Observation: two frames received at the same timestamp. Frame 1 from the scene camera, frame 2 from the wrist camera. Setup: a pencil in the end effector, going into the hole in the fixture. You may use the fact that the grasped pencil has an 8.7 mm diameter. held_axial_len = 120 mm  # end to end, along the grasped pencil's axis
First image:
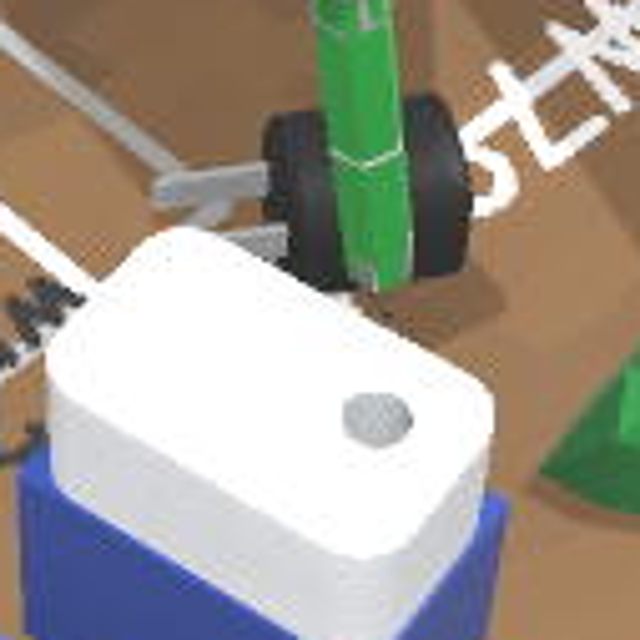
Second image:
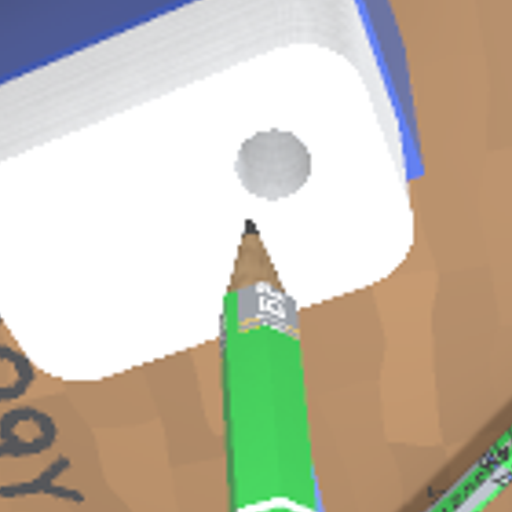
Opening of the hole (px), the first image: [376, 418]
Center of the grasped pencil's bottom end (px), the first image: [387, 317]
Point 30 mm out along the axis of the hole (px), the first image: [393, 268]
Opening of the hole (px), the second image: [273, 165]
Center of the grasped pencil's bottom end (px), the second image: [249, 220]
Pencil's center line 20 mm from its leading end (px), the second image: [260, 356]
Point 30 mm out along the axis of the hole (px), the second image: [274, 310]
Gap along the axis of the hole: 16.1 mm
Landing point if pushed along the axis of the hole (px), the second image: [250, 148]
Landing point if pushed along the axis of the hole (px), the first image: [378, 396]
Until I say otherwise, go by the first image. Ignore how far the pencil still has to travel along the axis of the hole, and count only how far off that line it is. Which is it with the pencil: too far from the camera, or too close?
Too far from the camera, 3.5 mm.
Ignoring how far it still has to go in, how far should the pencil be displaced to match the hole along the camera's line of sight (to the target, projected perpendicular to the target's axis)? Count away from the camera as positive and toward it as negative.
-3.5 mm
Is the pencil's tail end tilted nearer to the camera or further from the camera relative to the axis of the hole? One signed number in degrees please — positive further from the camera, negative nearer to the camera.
-10
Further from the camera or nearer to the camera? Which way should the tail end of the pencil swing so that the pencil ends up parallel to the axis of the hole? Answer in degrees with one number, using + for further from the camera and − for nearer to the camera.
10
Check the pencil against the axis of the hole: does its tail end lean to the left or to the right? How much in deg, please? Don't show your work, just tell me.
6° left
